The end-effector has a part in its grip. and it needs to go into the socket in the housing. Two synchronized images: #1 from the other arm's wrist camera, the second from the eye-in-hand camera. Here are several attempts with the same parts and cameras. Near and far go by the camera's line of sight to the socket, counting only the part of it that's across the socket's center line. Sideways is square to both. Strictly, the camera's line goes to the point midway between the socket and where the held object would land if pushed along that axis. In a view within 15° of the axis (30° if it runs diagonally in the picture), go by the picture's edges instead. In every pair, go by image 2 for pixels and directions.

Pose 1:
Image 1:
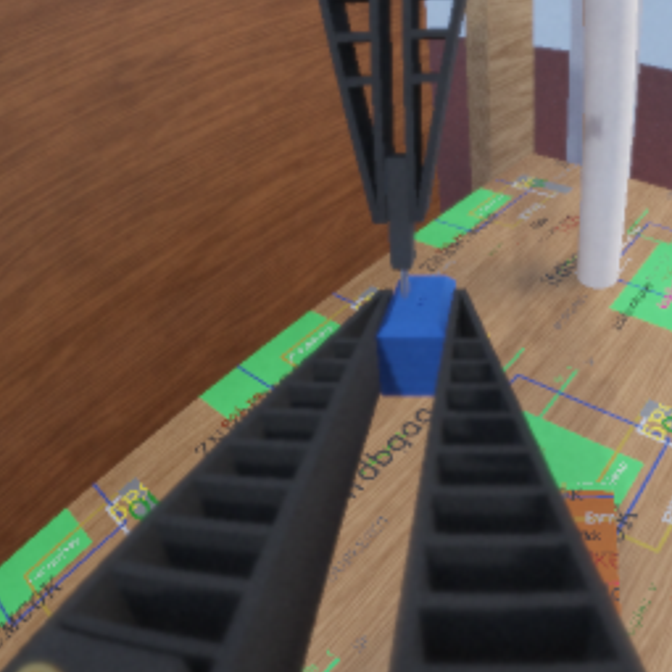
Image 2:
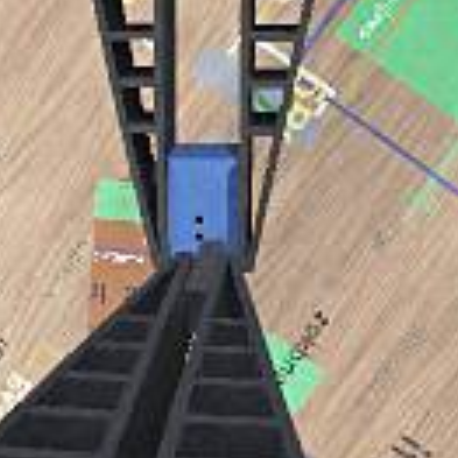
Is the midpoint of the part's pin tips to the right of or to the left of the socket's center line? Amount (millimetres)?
Right, 4.7 mm
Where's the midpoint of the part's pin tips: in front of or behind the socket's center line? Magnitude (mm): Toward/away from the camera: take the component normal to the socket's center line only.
Behind, 2.1 mm
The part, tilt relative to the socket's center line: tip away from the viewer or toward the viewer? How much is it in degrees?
0 degrees
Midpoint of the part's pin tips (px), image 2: (218, 246)
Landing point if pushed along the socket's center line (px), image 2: (218, 246)

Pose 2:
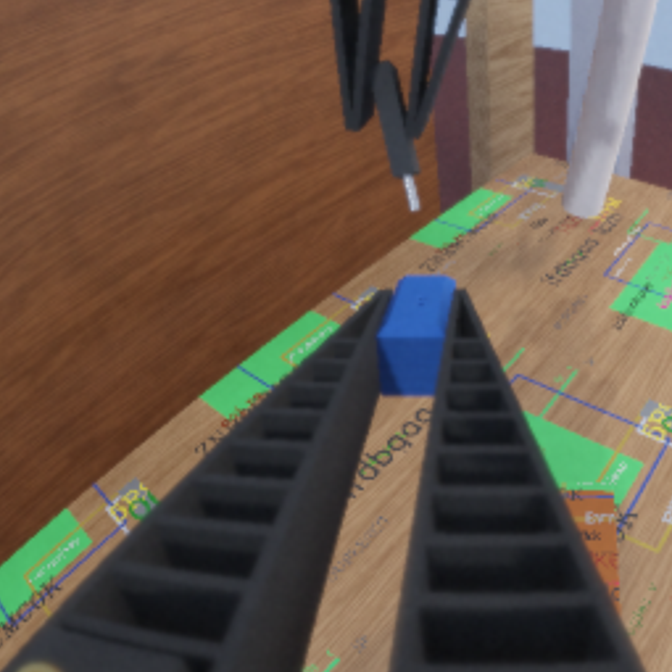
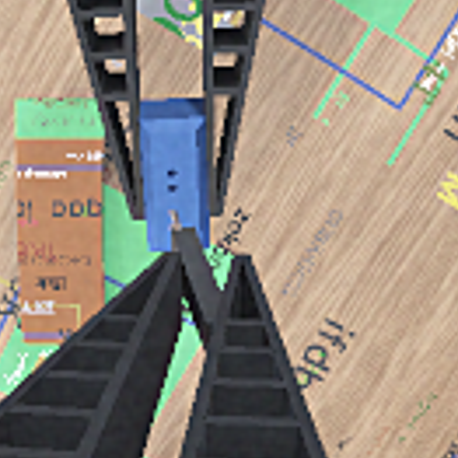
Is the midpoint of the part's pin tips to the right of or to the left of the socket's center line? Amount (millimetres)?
0.0 mm
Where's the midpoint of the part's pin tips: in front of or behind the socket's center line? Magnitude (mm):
In front, 1.4 mm
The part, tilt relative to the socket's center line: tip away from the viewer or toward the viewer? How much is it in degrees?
Toward, 13 degrees
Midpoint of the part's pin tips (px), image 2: (172, 219)
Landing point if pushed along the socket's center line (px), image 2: (172, 175)
